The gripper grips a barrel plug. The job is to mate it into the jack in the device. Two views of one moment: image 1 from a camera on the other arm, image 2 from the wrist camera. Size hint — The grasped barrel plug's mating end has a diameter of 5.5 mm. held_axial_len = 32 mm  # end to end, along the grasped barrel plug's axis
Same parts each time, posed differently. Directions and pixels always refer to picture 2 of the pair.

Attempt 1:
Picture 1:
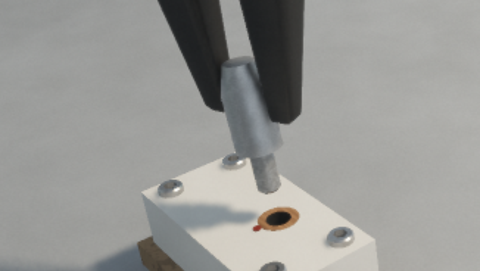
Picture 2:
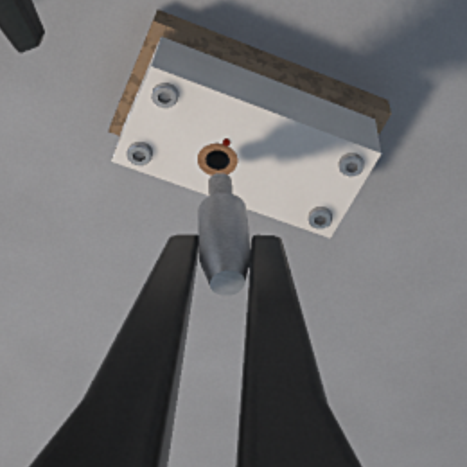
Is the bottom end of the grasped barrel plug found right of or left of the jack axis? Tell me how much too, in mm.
Right, 1.2 mm
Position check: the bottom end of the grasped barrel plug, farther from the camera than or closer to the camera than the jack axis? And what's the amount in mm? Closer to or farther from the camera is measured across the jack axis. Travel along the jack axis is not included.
Farther, 0.1 mm
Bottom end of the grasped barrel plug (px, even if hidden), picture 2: (219, 179)
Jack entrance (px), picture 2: (217, 160)
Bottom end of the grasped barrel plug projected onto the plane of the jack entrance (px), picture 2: (222, 160)

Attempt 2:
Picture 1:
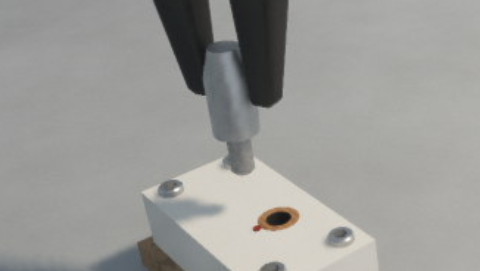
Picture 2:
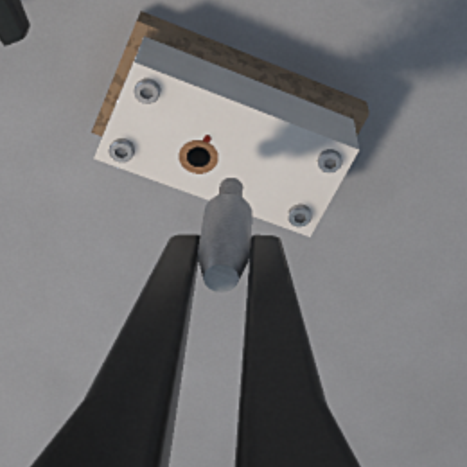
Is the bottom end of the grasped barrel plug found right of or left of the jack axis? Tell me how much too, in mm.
Right, 8.8 mm
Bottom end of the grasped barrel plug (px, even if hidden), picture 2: (231, 185)
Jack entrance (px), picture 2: (198, 157)
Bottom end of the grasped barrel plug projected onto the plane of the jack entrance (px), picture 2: (233, 160)

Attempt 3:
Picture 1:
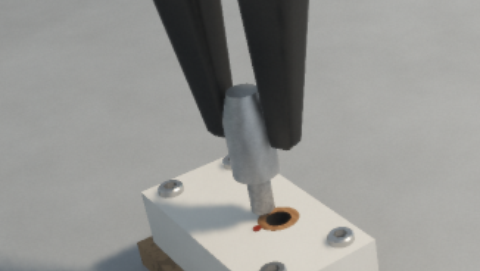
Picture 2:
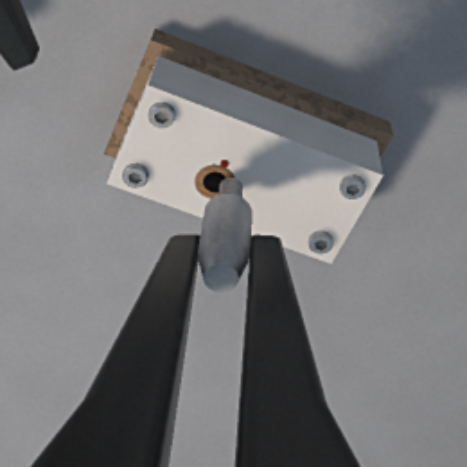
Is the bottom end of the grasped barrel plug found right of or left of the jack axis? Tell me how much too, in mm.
Right, 3.9 mm
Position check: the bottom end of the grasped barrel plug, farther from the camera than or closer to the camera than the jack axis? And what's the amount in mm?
Closer, 0.6 mm
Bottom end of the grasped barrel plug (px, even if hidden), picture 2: (231, 185)
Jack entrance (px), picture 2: (215, 182)
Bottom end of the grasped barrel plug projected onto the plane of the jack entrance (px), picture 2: (231, 182)

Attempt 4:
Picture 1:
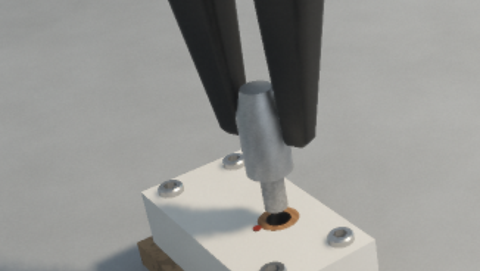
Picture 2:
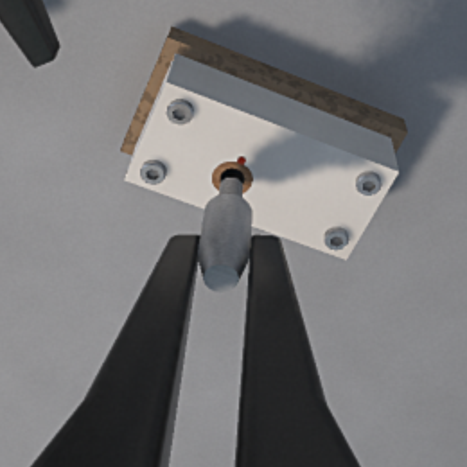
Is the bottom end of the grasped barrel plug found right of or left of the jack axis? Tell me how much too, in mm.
0.0 mm
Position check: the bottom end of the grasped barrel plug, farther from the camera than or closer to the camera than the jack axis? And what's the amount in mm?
0.0 mm
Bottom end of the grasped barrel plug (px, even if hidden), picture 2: (231, 185)
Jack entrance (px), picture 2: (232, 178)
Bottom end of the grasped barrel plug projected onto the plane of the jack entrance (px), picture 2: (232, 178)

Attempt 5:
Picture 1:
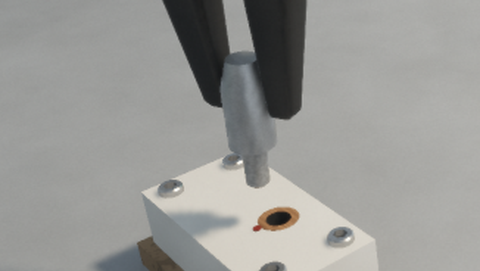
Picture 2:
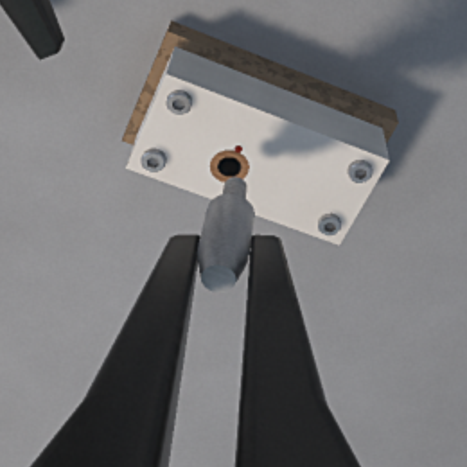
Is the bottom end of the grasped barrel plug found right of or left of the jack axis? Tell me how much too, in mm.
Right, 2.1 mm
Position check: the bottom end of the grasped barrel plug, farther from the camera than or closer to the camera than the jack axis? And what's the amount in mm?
Closer, 2.3 mm
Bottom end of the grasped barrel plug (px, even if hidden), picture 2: (236, 184)
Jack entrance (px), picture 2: (229, 166)
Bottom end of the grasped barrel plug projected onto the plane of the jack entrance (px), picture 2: (238, 160)

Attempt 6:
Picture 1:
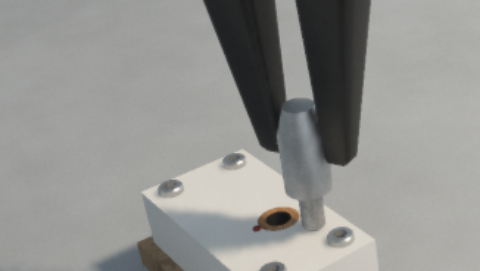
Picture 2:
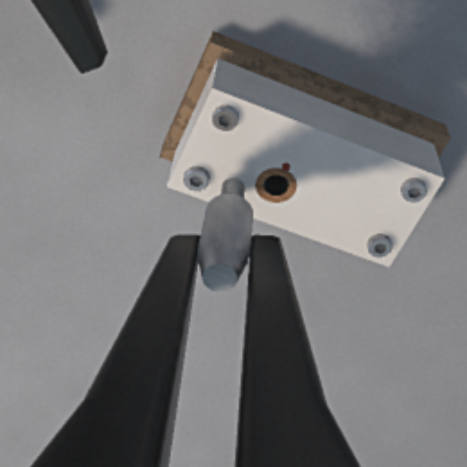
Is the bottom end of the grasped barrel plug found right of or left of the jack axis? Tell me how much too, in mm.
Left, 10.0 mm
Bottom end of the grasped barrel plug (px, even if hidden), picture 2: (233, 185)
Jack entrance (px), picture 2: (276, 185)
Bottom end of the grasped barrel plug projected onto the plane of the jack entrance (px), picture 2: (233, 185)
